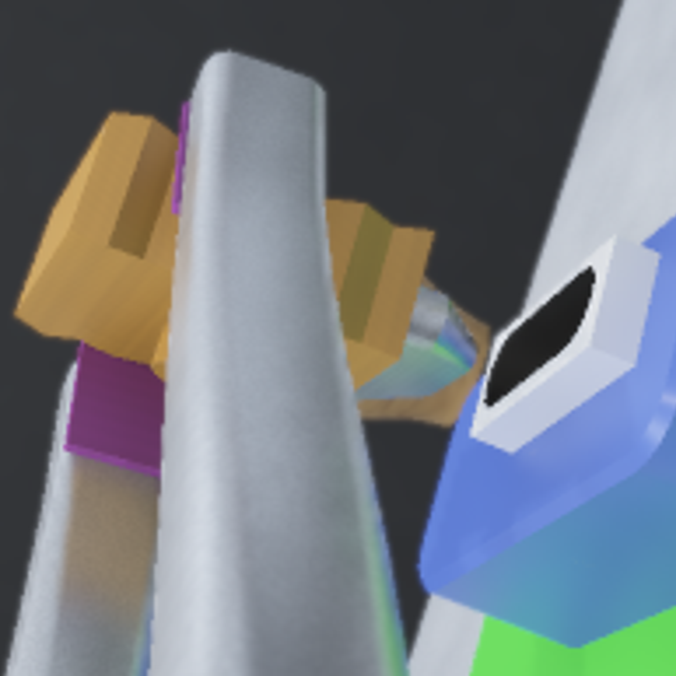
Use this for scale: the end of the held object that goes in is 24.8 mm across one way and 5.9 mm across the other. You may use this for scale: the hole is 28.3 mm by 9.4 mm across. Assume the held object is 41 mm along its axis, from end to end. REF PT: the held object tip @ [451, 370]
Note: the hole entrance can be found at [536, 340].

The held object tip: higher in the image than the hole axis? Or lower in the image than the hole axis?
Lower

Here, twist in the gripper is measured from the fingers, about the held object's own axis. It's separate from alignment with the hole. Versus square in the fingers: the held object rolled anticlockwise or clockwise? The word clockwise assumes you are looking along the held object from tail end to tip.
Clockwise

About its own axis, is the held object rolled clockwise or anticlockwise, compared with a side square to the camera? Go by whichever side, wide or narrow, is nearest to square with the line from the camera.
Anticlockwise

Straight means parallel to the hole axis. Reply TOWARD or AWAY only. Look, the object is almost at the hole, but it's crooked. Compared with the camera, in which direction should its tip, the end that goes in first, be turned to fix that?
TOWARD

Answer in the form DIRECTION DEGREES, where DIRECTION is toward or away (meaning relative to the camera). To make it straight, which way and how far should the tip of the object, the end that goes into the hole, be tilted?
toward 4

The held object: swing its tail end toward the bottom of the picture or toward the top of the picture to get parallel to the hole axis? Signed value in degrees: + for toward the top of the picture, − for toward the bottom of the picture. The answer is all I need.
+1

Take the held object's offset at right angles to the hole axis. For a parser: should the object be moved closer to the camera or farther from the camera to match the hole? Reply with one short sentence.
It should be moved farther from the camera.

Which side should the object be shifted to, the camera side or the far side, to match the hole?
The far side, 9 mm.

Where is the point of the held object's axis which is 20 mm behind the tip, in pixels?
[267, 299]

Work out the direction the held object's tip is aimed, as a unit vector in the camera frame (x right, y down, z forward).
[0.91, 0.37, 0.20]

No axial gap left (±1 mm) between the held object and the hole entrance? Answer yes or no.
No

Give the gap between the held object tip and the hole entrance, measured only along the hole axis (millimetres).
9

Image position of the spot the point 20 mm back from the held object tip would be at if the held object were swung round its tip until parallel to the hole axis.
[266, 295]

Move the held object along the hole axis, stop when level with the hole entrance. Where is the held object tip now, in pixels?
[536, 405]

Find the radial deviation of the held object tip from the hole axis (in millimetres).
11
